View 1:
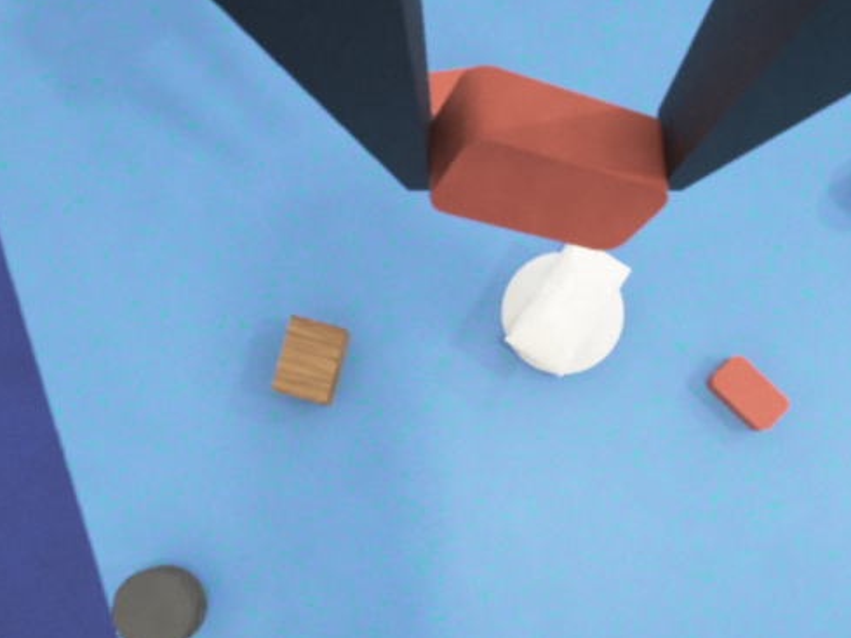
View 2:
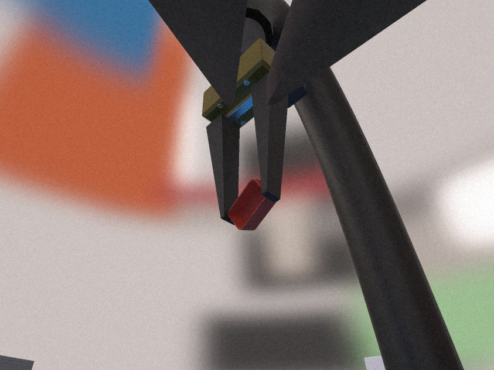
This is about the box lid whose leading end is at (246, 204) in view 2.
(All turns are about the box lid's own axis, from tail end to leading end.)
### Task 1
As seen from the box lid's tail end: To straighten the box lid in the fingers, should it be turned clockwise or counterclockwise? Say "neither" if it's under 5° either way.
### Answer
counterclockwise
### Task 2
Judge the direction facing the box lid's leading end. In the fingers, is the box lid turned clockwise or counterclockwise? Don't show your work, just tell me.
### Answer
counterclockwise
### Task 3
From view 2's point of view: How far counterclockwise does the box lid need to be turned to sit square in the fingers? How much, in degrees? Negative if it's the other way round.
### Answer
-24.1
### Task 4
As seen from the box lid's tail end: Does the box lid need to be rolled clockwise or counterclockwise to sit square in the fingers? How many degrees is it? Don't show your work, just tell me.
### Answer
24.1° counterclockwise
